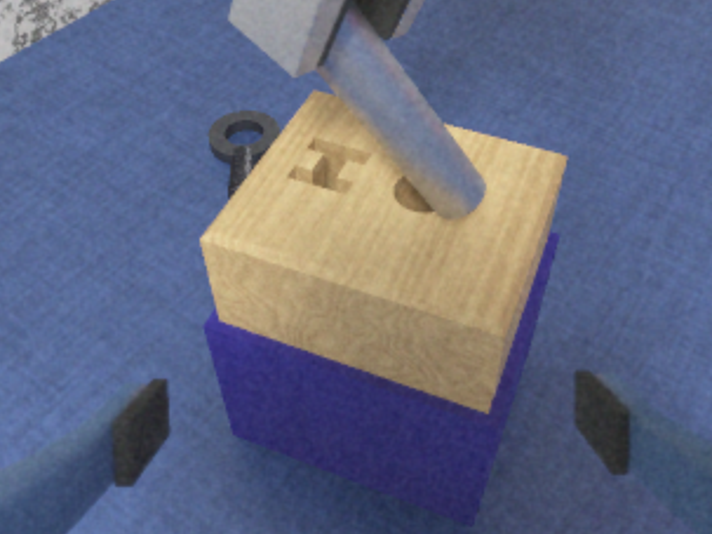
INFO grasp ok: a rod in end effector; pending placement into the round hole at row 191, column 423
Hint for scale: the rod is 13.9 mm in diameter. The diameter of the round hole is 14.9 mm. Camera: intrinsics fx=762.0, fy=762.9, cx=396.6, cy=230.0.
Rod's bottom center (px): [462, 199]
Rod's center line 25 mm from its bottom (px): [410, 132]
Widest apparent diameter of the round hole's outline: 59 px
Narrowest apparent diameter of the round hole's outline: 41 px
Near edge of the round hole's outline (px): [420, 212]
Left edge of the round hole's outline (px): [393, 188]
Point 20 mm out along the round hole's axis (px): [427, 129]
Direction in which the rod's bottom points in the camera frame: [0.52, 0.56, 0.65]
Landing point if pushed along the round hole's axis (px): [461, 213]
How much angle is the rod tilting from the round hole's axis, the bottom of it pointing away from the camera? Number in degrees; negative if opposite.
6
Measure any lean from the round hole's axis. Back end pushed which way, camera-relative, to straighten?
Away from the camera.
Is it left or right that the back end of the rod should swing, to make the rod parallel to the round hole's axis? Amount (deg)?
Right, 32°
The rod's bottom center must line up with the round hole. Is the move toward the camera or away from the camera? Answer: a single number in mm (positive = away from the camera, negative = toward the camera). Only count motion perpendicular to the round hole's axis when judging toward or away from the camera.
6.2
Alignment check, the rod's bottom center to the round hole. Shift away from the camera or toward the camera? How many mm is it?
Away, 6.2 mm
